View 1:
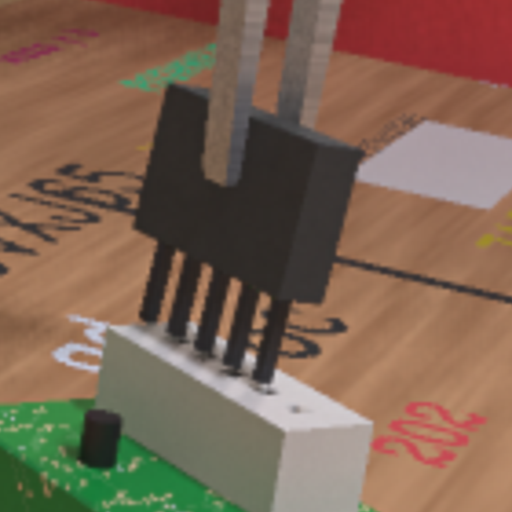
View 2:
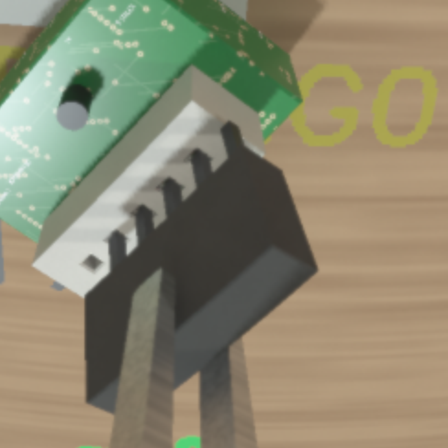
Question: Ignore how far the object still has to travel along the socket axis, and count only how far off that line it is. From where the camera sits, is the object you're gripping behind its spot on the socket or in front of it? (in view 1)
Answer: Behind

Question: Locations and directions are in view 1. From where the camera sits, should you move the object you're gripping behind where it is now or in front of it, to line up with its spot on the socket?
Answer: In front

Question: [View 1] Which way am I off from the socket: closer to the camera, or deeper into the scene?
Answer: Deeper into the scene.

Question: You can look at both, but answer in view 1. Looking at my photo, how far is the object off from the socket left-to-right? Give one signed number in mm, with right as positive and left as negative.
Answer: -6 mm

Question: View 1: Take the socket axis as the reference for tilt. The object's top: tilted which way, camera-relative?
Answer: Away from the camera.

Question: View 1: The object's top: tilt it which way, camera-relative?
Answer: Toward the camera.

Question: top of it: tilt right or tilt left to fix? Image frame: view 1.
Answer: left

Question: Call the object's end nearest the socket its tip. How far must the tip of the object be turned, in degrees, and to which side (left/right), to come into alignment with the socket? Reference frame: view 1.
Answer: 4.7 degrees, right

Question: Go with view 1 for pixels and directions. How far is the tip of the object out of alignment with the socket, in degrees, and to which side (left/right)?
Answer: 4.7 degrees, left
